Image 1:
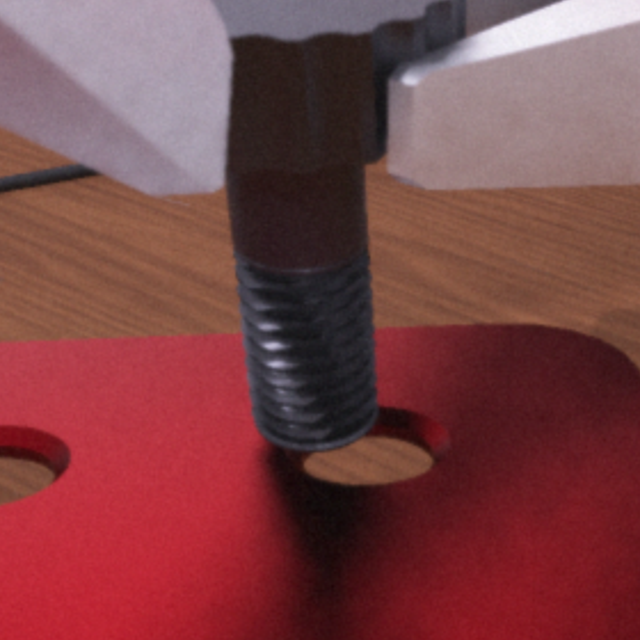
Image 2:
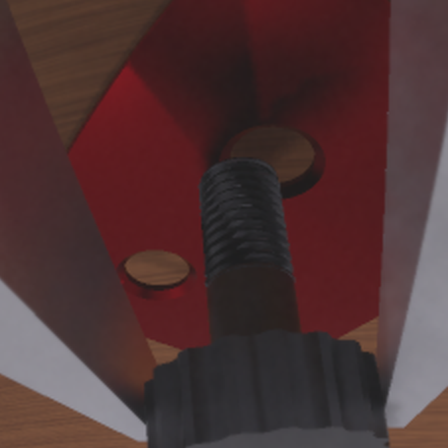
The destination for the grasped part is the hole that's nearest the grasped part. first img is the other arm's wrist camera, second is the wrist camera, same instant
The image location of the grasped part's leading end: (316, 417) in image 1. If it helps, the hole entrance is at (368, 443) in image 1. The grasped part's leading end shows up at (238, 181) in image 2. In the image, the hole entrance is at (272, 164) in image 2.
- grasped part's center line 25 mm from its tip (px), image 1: (301, 247)
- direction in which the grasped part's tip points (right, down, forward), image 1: [-0.08, 0.78, 0.62]
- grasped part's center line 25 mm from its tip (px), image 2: (249, 281)
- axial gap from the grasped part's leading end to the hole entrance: 2.2 mm
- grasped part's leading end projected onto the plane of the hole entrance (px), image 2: (239, 174)
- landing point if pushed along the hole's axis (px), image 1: (317, 433)
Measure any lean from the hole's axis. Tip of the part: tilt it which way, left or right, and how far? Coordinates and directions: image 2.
6° to the right
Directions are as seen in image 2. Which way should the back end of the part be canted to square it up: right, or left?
It should be canted left.
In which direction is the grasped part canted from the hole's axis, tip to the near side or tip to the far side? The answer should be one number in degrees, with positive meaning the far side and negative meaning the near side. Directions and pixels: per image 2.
-7
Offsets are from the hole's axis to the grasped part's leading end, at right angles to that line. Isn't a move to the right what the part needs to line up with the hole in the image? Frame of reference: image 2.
Yes
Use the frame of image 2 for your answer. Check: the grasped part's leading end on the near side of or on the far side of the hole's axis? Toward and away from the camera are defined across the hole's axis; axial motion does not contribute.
far side
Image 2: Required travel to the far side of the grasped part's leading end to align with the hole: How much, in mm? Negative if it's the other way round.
-2.9
